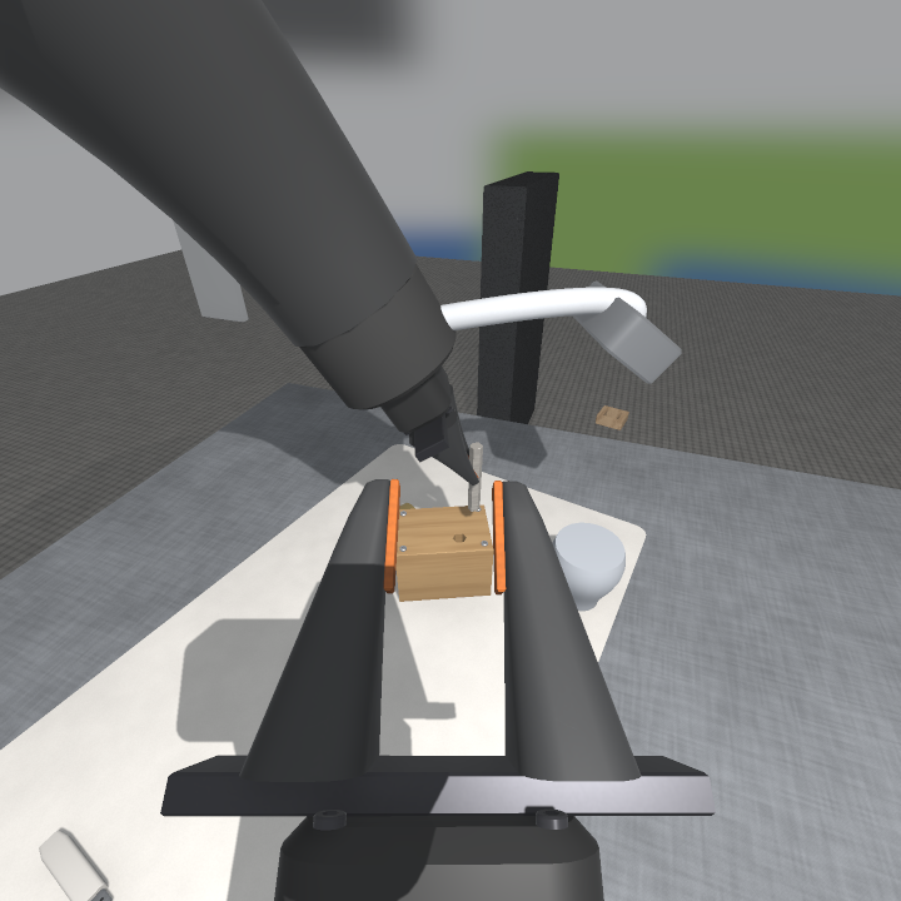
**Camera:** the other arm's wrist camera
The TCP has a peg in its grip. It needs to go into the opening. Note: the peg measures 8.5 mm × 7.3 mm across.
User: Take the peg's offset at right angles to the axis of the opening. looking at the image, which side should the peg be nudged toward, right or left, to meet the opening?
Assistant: left
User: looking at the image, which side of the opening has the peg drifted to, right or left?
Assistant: right
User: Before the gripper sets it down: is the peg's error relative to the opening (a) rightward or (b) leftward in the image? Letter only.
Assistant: a
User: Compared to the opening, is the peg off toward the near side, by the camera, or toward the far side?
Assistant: Toward the far side, 12 mm.
